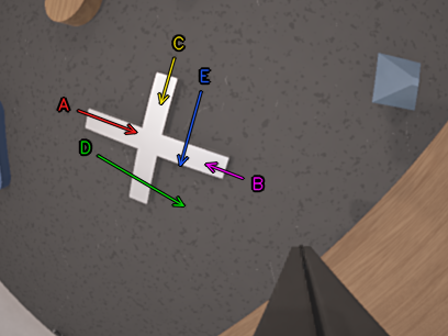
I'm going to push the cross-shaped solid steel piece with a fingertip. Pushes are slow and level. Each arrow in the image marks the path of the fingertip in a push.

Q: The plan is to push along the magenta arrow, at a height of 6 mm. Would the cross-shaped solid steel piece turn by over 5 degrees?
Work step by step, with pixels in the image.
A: The push goes from (242, 178) to (206, 164).
In the image, it goes mostly left.
The center of mass is at (151, 140).
The push's line passes through the center of mass.
Pushing left, through the center of mass, slides it with almost no turn.
Answer: No.
